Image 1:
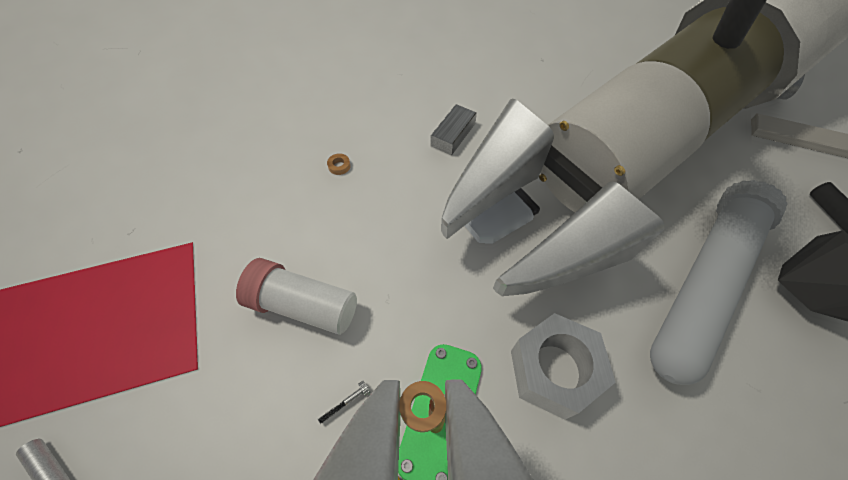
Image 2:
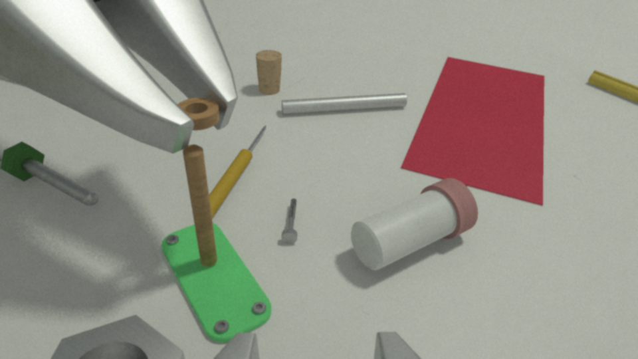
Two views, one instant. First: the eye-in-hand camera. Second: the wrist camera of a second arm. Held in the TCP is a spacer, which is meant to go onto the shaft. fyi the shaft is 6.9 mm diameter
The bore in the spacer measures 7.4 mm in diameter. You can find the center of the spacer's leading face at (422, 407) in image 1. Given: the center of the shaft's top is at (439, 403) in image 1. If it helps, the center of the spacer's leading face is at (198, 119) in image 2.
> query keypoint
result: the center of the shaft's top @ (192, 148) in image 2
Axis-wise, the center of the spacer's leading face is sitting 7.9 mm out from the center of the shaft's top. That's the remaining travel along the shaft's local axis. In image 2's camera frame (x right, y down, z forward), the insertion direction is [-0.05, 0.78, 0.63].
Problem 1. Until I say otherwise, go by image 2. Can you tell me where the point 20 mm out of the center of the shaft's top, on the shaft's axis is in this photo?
(184, 96)
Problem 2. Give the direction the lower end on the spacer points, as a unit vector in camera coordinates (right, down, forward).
[-0.05, 0.78, 0.63]
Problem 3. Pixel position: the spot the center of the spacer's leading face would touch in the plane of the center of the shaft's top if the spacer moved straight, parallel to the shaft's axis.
(200, 138)
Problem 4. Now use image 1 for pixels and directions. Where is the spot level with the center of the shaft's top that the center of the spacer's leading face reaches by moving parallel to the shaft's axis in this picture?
(422, 411)
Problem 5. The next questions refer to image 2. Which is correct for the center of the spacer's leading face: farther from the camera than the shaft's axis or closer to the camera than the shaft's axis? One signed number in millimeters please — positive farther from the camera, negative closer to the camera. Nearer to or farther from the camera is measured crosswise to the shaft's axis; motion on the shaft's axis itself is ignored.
+5.3
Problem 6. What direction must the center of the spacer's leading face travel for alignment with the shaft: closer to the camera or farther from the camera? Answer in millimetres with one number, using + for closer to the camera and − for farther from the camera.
+5.3
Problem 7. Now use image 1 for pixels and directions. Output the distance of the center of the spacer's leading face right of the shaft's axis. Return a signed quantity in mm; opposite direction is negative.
-5.6
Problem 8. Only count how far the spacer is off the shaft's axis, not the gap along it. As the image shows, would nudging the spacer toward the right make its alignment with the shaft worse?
No
